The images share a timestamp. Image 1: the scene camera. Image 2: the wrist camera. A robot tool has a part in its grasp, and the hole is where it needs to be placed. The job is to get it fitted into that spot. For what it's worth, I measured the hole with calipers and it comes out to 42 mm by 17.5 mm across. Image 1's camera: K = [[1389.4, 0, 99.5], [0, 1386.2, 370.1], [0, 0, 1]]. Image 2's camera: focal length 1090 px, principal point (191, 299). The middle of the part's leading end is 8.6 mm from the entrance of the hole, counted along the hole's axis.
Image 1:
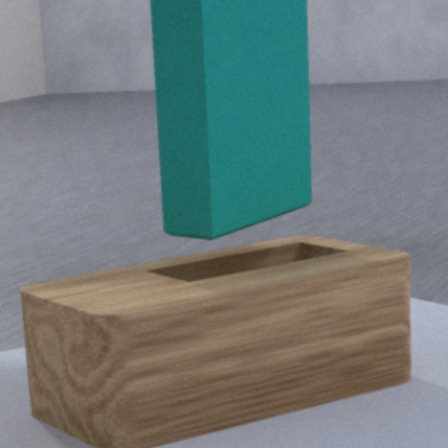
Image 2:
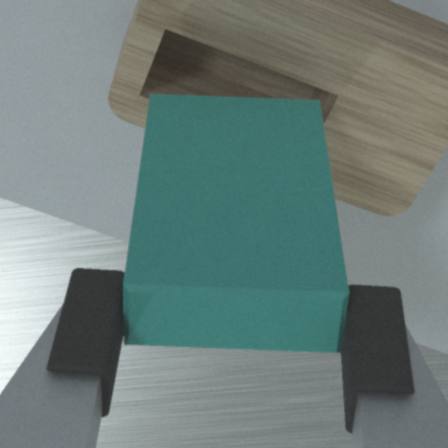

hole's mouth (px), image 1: (248, 260)
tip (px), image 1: (240, 220)
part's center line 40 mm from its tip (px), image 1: (232, 32)
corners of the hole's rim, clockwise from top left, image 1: (144, 270), (300, 242), (350, 251), (189, 282)
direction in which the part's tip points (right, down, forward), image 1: [0.07, 0.95, 0.31]
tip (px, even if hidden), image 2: (233, 121)
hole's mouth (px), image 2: (238, 95)
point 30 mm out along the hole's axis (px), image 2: (233, 162)
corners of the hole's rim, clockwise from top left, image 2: (165, 28), (338, 95), (306, 157), (139, 95)
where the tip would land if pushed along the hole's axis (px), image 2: (234, 103)
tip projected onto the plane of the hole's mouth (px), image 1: (242, 259)
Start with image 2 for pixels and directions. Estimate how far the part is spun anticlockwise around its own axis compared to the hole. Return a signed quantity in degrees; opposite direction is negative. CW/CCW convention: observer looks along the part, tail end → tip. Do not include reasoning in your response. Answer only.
19
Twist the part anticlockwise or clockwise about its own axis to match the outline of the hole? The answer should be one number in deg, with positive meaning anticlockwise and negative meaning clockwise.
-19
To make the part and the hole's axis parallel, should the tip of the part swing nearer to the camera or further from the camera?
nearer
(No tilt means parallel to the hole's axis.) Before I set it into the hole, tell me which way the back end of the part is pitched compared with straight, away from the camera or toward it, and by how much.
Toward the camera by 2°
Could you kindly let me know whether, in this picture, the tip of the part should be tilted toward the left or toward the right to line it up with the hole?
The tip should be tilted toward the right.
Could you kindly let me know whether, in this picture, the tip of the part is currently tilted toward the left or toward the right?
The tip is tilted toward the left.
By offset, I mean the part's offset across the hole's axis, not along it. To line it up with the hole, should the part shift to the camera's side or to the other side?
the camera's side
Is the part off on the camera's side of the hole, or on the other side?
the other side
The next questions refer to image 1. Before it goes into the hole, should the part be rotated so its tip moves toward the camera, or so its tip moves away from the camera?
It should be rotated so its tip moves toward the camera.
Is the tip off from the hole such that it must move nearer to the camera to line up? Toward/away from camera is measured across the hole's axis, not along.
yes
